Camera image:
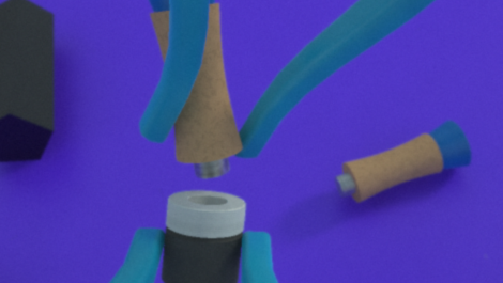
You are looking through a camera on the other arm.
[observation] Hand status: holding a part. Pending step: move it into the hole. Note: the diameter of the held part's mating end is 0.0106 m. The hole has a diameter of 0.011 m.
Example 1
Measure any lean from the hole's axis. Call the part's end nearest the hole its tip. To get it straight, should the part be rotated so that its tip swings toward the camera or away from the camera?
Toward the camera
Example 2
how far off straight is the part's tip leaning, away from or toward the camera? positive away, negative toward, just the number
+5.8°
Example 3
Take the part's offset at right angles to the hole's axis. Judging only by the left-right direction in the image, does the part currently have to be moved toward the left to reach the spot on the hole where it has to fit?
Yes
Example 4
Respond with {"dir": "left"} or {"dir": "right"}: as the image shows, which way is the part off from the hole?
{"dir": "right"}
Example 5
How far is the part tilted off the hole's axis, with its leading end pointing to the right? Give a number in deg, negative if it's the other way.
14.6
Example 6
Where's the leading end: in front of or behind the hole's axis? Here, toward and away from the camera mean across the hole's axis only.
behind
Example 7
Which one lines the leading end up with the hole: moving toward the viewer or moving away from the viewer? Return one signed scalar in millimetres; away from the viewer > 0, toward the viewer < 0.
-12.4
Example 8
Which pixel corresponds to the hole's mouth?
[207, 199]
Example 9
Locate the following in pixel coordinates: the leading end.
[212, 172]
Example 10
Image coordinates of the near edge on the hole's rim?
[207, 204]
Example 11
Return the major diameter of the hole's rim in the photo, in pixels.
39 px
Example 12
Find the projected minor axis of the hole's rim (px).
10 px
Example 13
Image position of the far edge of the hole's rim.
[208, 195]
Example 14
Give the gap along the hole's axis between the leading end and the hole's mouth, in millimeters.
5.2 mm
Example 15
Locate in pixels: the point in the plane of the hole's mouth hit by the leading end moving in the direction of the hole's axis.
[211, 189]
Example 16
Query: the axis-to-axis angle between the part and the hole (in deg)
15.7°
